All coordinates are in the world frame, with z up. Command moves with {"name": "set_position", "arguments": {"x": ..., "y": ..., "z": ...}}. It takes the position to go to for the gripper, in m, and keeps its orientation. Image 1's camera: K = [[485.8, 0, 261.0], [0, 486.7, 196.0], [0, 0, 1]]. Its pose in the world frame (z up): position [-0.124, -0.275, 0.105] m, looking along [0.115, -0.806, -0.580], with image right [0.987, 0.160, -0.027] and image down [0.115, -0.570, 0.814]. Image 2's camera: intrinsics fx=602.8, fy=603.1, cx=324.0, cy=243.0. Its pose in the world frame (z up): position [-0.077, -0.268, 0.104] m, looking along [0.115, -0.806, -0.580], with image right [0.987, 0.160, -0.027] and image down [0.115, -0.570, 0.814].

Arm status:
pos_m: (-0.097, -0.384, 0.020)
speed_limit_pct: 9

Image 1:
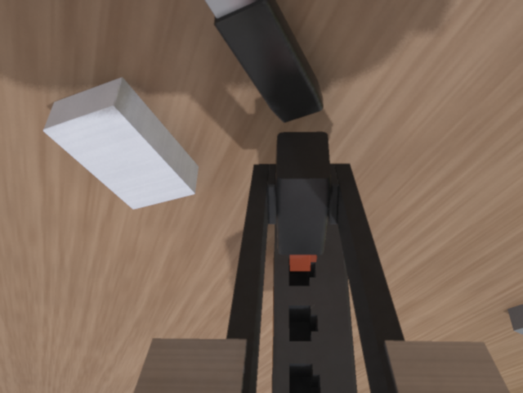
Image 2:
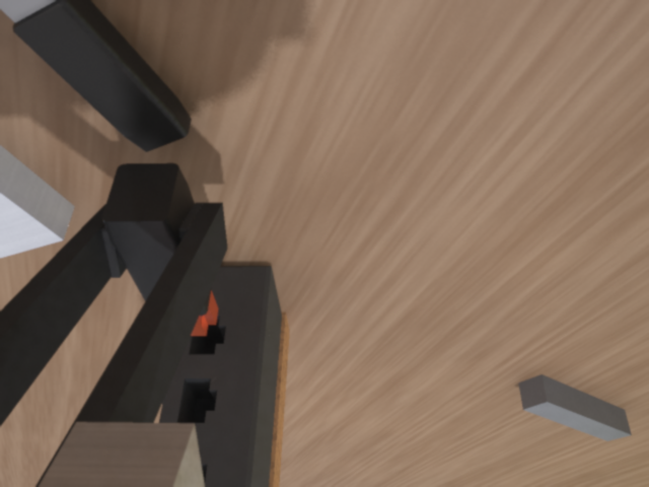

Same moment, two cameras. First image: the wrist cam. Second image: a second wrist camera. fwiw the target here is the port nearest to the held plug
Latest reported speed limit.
9%
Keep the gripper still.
{"name": "set_position", "arguments": {"x": -0.097, "y": -0.384, "z": 0.020}}
